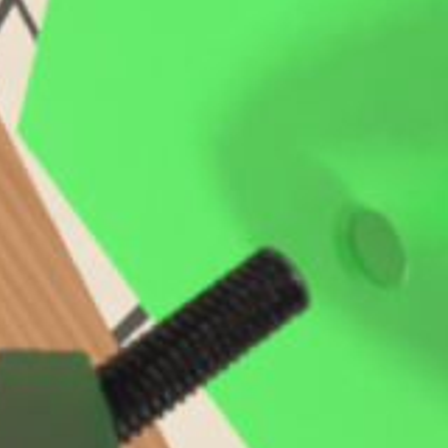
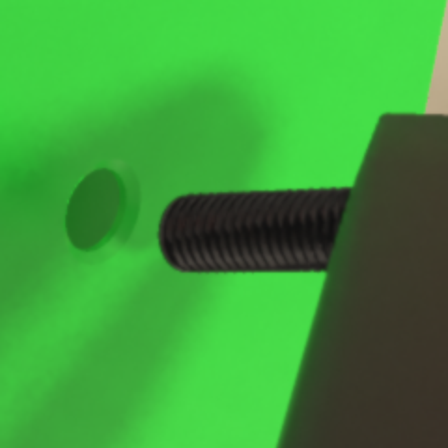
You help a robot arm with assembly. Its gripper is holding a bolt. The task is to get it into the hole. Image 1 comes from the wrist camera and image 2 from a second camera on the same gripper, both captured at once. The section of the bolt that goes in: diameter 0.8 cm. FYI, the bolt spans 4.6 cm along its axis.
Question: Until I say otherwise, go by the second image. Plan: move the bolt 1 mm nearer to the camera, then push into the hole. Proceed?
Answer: No. Swing the bolt's back end 12° toward the bottom of the picture and 9° further from the camera, pivoting on its leading end. Then make that move, and guide it straight in.
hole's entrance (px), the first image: (369, 251)
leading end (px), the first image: (285, 277)
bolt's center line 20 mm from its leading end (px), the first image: (127, 393)
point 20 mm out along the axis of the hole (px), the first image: (212, 319)
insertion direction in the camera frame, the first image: [0.81, -0.29, 0.50]
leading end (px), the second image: (185, 233)
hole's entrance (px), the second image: (103, 211)
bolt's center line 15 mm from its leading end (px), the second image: (295, 230)
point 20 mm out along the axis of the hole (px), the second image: (254, 255)
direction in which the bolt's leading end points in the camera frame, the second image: [-0.82, 0.13, 0.56]
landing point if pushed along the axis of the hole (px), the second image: (110, 211)
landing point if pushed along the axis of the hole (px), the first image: (362, 244)
